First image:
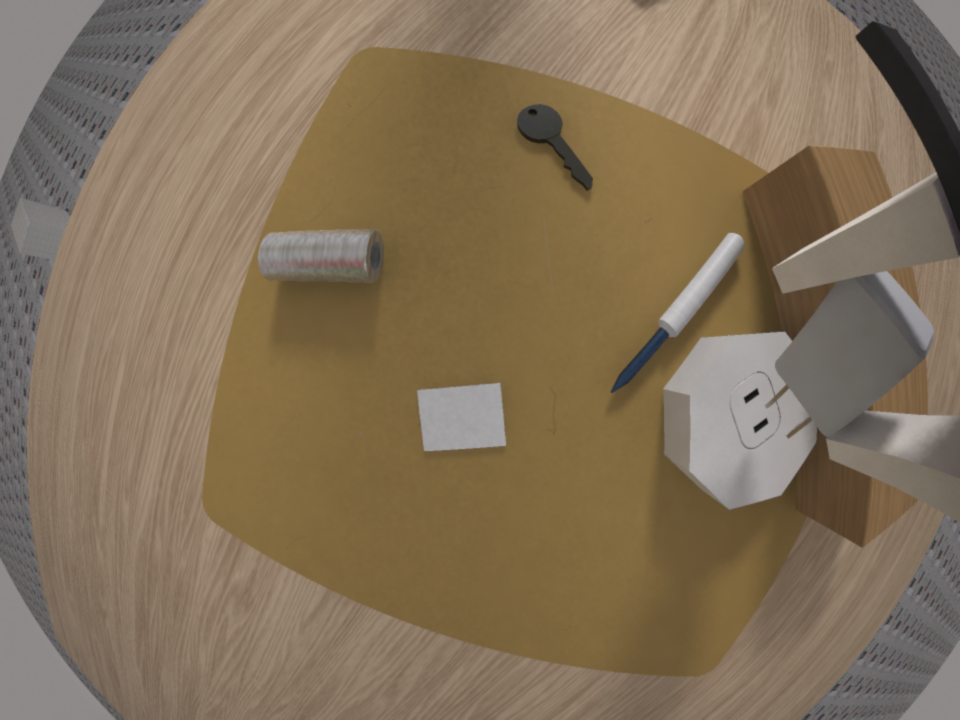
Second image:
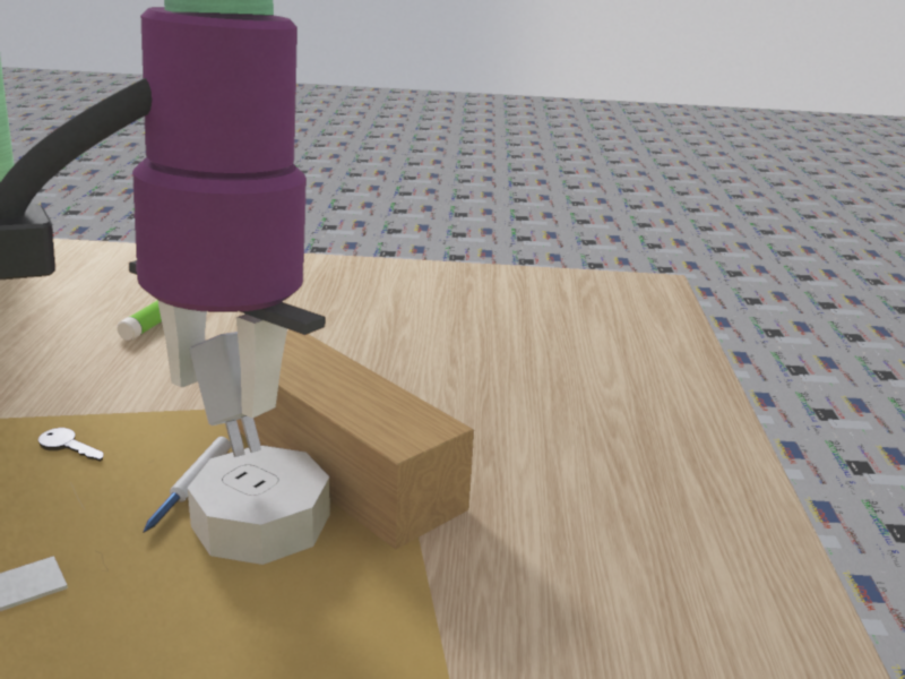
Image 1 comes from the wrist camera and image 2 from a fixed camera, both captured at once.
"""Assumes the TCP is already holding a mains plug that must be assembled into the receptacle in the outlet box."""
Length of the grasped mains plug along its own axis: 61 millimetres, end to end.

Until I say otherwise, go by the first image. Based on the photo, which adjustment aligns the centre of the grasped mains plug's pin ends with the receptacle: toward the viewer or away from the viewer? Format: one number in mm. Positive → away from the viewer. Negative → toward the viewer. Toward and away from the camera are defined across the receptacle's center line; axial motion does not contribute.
+1
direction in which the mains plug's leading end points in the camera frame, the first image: [0.09, 0.54, 0.83]
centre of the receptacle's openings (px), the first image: [756, 410]
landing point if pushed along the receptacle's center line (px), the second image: [249, 480]
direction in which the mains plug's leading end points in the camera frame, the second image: [0.27, 0.96, -0.07]
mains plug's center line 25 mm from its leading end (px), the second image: [235, 406]
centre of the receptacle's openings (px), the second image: [250, 479]
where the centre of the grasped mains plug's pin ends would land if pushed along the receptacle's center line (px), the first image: [755, 411]
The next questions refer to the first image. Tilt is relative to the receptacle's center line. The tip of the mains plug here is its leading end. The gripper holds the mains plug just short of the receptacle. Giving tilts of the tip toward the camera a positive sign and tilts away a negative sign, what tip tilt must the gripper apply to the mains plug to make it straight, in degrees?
+11°
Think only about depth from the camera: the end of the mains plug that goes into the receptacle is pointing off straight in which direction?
Away from the camera
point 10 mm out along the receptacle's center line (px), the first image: [772, 414]
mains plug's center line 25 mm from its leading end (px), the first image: [823, 379]
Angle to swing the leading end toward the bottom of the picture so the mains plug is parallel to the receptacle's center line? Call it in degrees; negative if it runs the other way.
-33
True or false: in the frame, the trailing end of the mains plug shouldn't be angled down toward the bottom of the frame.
False
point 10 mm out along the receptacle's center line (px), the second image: [249, 463]
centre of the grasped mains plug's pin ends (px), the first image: [780, 418]
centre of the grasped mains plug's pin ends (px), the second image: [247, 454]
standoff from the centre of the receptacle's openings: 16 mm
